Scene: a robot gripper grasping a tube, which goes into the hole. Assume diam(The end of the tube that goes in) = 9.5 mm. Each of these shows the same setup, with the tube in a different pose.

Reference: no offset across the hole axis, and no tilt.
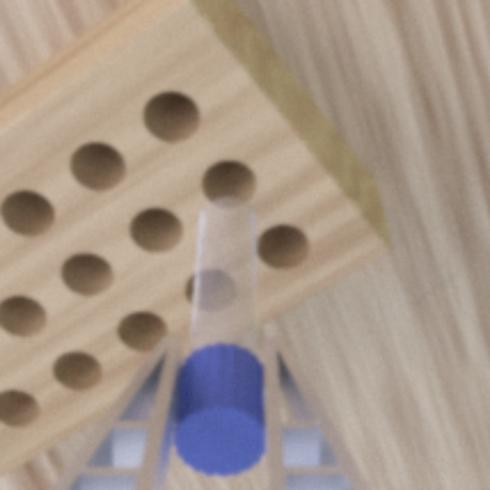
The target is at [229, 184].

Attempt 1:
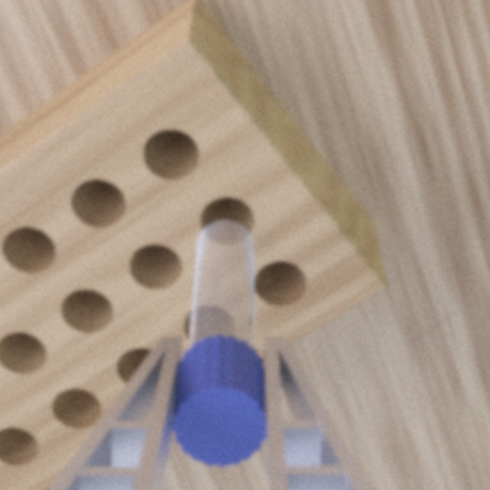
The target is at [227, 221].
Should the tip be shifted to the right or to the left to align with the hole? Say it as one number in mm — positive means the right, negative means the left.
0.2

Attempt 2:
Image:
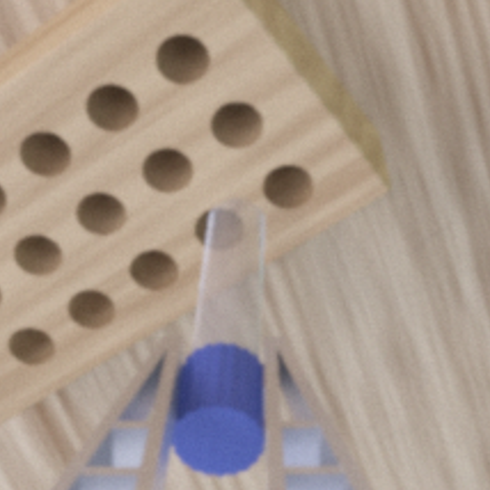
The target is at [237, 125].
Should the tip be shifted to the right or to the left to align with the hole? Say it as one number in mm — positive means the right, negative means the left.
-0.4

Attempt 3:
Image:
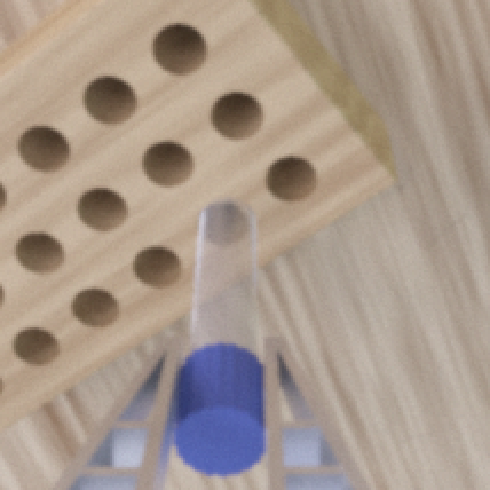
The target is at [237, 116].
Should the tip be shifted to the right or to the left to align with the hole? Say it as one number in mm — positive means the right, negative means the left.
0.2

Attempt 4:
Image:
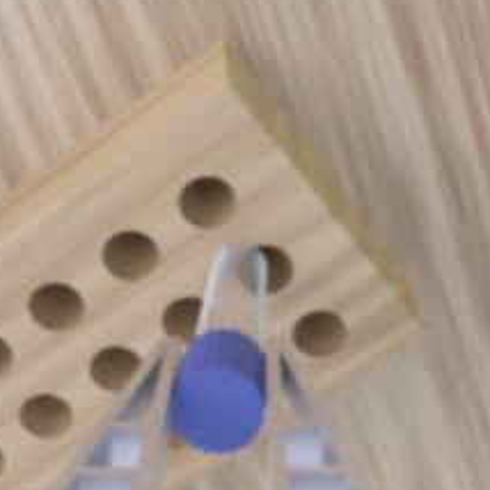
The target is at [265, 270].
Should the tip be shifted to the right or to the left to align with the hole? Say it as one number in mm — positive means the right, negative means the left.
4.3

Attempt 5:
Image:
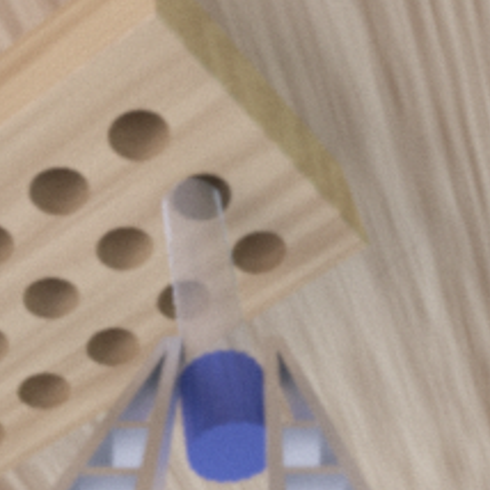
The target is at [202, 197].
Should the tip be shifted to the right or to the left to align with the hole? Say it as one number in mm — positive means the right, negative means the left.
2.0

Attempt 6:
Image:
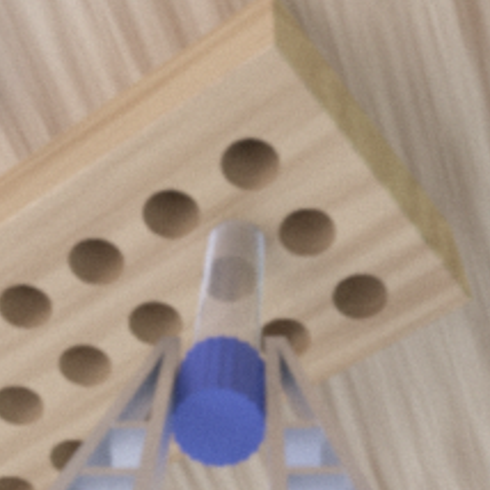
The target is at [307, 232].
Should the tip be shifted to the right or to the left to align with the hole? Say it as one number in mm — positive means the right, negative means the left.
12.1
